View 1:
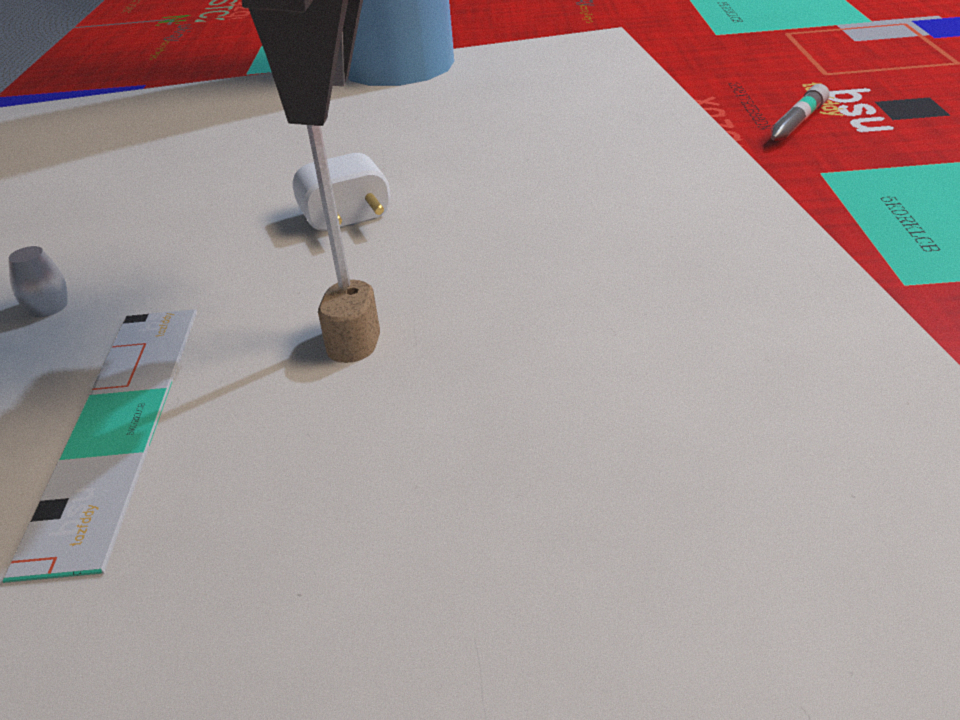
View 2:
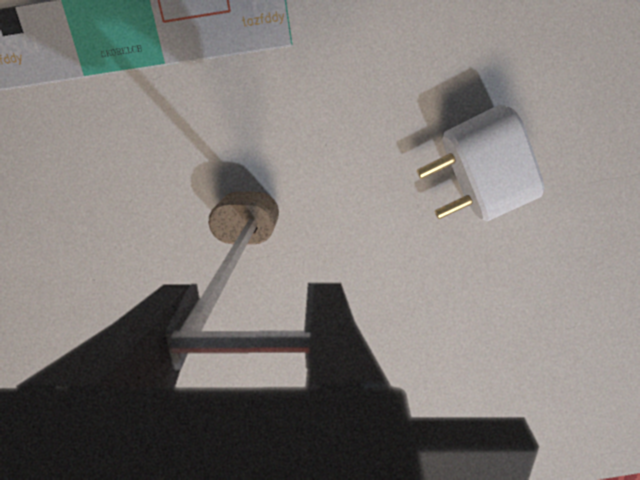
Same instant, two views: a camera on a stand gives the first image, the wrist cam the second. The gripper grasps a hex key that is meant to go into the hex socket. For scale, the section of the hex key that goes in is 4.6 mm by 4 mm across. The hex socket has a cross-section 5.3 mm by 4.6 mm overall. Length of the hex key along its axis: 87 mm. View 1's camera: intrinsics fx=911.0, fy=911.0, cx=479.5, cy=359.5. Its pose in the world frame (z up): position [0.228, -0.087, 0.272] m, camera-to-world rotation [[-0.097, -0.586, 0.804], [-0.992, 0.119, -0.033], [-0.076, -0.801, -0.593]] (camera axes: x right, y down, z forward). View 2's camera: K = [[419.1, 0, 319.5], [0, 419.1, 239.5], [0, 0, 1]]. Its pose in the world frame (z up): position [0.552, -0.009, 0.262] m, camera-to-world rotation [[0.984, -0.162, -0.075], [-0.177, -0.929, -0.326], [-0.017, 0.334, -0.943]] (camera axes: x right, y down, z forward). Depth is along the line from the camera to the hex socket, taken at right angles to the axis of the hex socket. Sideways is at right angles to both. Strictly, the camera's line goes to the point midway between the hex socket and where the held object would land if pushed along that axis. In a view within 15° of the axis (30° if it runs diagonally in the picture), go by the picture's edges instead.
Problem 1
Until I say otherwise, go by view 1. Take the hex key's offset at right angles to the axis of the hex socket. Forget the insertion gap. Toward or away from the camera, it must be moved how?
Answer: Toward the camera
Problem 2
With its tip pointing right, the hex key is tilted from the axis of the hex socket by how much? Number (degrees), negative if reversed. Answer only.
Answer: 0.0
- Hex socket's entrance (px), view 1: (352, 291)
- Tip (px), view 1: (344, 285)
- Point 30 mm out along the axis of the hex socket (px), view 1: (338, 217)
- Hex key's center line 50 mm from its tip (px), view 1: (319, 156)
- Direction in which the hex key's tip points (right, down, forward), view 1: [0.08, 0.80, 0.59]
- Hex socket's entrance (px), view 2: (251, 228)
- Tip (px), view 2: (252, 223)
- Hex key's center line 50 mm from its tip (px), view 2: (223, 275)
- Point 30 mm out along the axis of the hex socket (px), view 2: (236, 255)
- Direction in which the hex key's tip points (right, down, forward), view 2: [0.02, -0.33, 0.94]
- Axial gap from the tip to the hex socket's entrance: 2.0 mm
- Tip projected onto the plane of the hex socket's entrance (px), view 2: (253, 222)
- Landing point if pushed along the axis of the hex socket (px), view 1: (345, 290)
